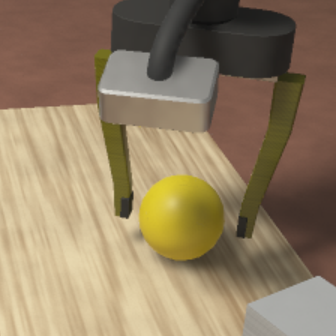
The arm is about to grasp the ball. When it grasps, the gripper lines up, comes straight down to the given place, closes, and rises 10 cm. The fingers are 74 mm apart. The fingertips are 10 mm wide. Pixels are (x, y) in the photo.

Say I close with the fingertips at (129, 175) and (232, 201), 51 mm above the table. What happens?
It slips out of the fingers as they lift.
